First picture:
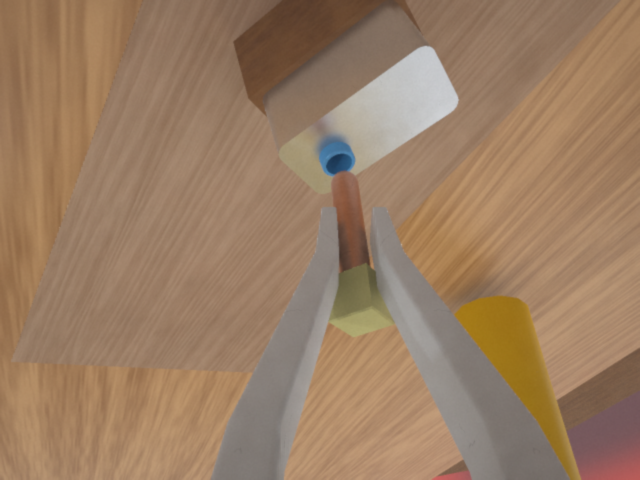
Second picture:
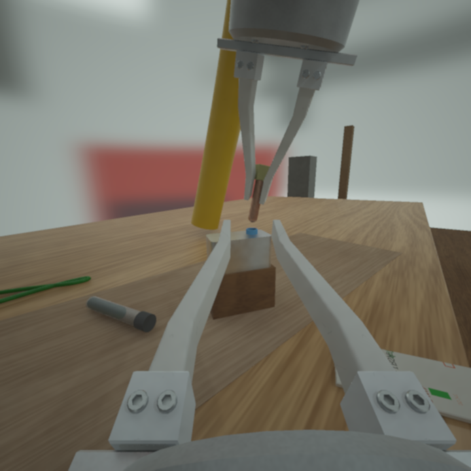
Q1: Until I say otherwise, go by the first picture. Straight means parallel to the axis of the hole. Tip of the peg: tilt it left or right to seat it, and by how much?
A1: Left by 11°

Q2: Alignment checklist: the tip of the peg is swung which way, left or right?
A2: right

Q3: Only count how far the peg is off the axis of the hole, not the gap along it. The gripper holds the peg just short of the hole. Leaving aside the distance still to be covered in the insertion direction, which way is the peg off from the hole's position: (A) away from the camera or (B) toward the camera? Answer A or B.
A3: B
